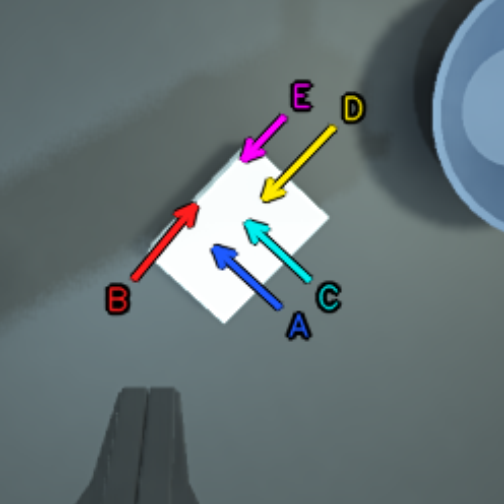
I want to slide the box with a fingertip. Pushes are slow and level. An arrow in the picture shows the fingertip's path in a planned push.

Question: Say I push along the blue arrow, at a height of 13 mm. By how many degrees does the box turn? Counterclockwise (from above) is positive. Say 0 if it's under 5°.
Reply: -33
